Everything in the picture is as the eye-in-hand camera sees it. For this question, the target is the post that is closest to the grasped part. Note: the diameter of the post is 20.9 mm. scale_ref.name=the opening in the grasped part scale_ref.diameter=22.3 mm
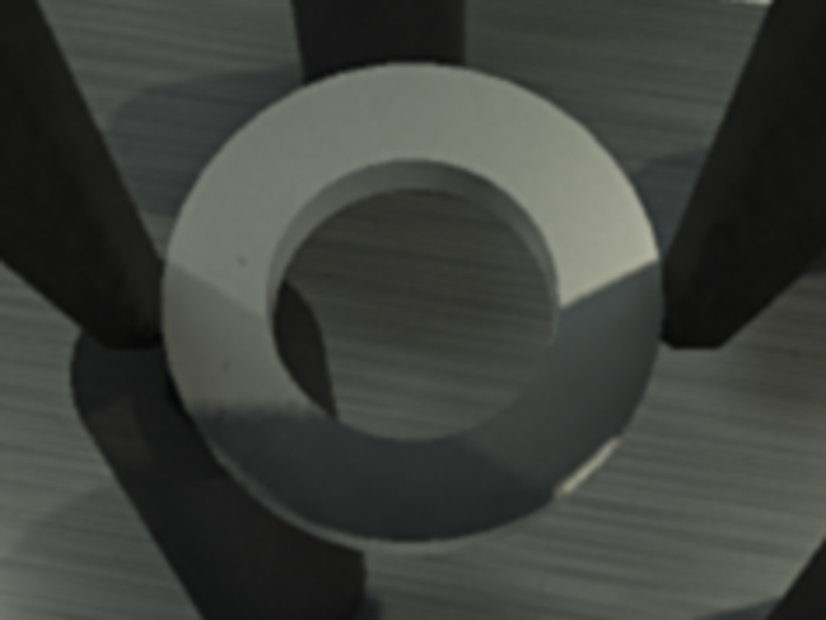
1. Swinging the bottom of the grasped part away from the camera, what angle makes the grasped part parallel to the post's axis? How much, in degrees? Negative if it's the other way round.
-10
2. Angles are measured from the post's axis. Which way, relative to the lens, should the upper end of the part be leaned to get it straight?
Away from the lens
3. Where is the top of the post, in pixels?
(197, 364)
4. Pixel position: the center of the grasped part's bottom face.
(413, 320)
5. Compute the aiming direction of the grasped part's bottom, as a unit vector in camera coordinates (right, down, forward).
[0.00, 0.14, 0.99]
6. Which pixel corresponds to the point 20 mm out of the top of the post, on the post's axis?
(139, 212)
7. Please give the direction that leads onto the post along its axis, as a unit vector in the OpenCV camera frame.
[0.02, 0.30, 0.95]
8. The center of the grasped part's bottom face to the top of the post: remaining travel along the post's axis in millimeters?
3.3 mm
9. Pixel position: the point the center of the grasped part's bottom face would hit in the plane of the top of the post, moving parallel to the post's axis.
(414, 342)
